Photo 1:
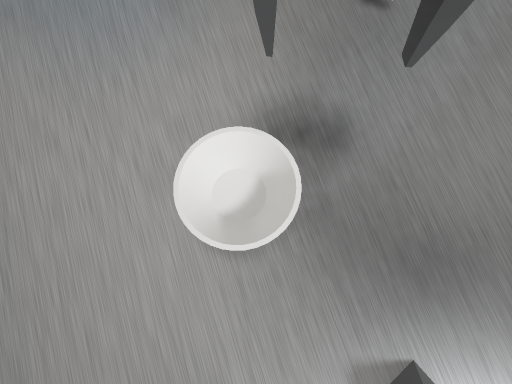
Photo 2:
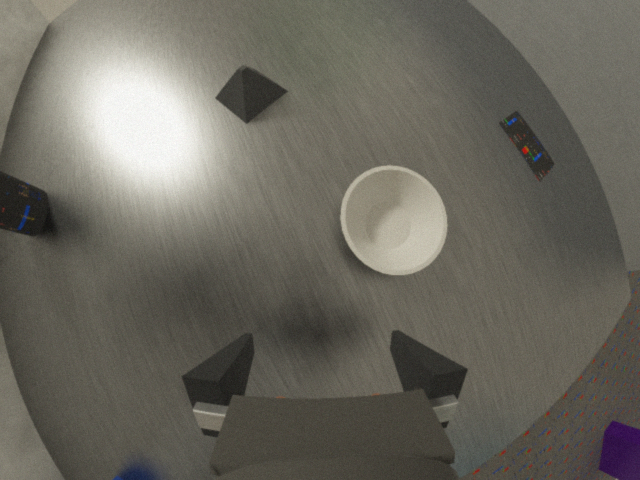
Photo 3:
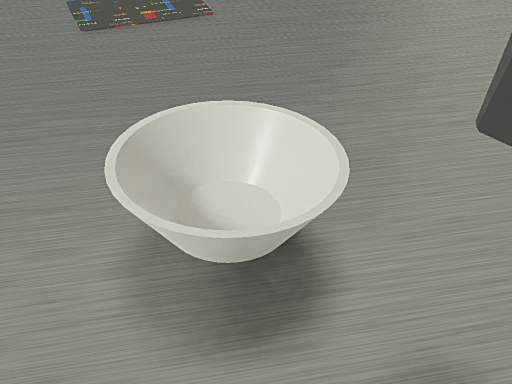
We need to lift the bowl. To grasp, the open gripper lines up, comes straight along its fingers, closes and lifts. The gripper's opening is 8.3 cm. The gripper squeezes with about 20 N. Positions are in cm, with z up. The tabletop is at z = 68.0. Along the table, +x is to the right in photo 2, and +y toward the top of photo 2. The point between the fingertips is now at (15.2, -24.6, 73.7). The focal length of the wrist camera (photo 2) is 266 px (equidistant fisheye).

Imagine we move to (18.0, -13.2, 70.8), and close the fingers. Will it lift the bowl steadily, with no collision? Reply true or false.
false

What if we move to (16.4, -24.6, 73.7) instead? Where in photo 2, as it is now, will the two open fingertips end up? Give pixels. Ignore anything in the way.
(273, 343) and (410, 338)

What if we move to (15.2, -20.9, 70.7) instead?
(262, 282) and (379, 281)
